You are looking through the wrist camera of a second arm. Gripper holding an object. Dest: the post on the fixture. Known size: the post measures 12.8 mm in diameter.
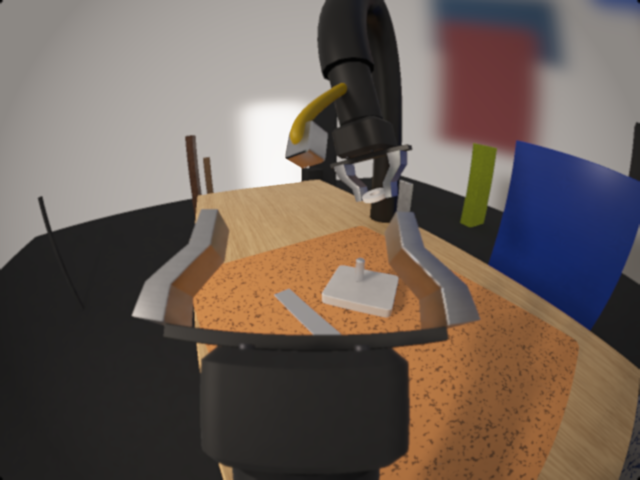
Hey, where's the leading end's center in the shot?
(376, 197)
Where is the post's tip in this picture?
(360, 259)
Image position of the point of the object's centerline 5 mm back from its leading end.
(374, 193)
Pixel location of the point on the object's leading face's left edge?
(363, 200)
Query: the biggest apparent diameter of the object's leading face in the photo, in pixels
26
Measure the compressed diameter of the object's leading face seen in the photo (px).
8
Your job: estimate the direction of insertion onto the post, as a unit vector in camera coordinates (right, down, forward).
[-0.01, 0.90, 0.43]
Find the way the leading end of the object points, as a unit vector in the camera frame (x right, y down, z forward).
[0.39, 0.84, 0.38]
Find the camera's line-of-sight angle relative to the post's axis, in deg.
60
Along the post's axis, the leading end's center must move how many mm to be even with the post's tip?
91.3 mm
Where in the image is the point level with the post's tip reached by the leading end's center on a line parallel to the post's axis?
(369, 261)
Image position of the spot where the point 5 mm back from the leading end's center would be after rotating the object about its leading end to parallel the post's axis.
(376, 193)
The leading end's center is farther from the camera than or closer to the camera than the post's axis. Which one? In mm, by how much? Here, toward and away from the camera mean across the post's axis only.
Hard to tell from this view: probably between 7.0 mm closer and 5.0 mm farther. A closer look or another angle would help.
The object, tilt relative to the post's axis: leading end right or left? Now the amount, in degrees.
23° right
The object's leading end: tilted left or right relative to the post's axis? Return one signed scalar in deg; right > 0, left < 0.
23
